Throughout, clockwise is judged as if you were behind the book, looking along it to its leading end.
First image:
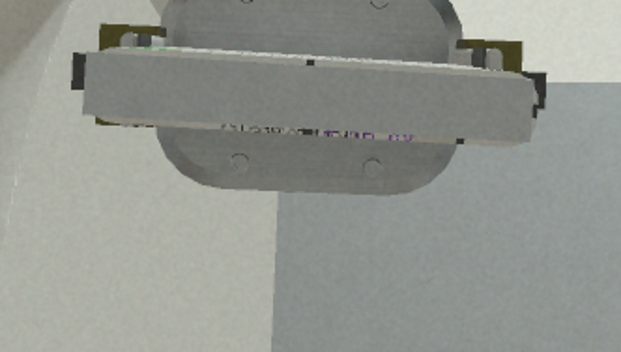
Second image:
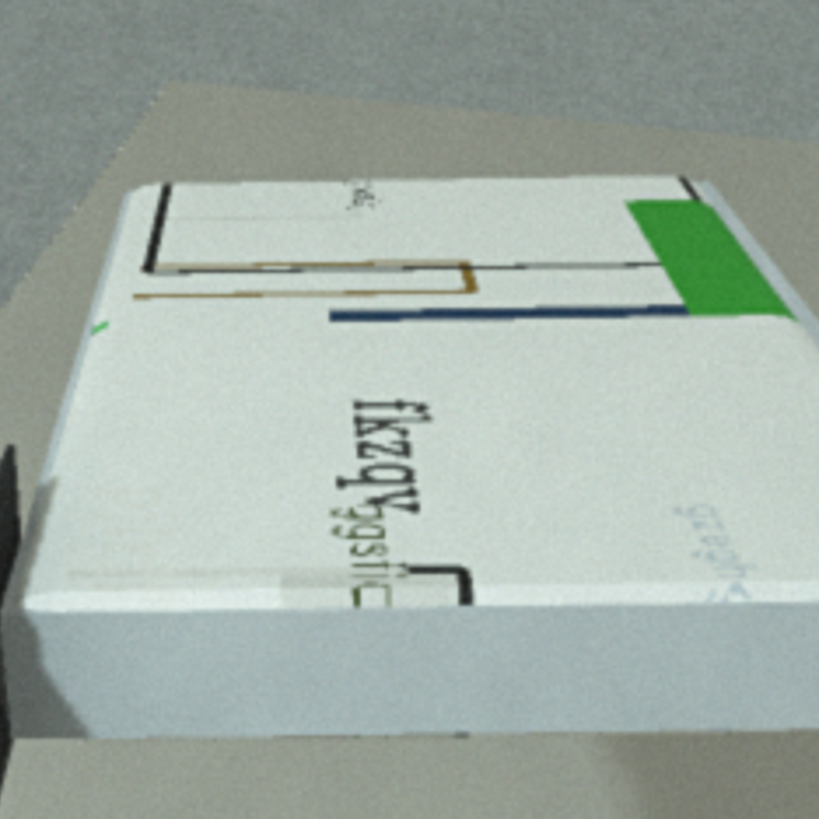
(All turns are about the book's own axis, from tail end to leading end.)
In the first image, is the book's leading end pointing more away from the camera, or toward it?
toward
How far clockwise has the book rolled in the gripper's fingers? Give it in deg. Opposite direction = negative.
-1
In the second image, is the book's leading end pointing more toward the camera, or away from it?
away
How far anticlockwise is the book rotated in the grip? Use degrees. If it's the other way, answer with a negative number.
1
